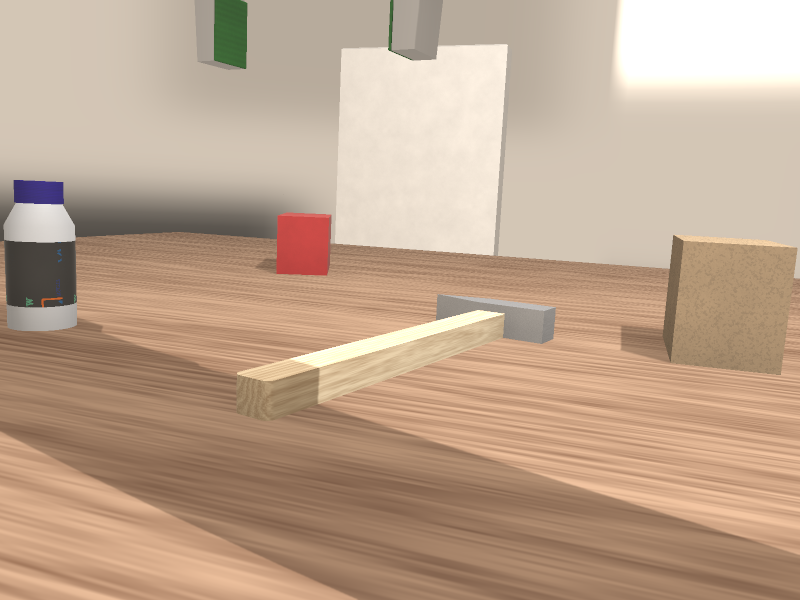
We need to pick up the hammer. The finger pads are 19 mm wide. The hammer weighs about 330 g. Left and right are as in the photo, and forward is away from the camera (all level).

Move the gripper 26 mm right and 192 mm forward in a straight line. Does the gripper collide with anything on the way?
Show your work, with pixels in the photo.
Path of the gripper's tip: [310, 60] to [385, 117]
Height above the table: 146 mm to 146 mm
Nothing is in the way.
Answer: No.
